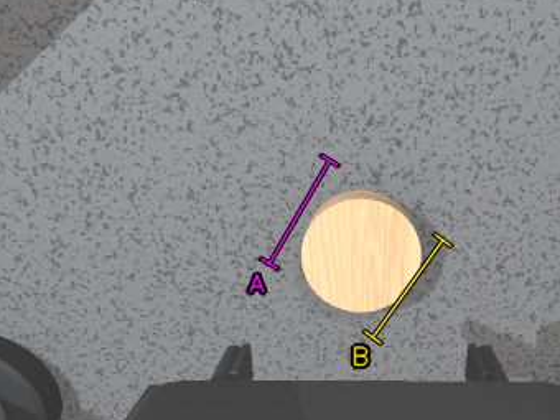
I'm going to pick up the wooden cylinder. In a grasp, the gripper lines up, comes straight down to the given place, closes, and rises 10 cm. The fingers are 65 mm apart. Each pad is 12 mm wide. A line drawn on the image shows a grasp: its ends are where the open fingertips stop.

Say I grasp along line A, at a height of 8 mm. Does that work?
No
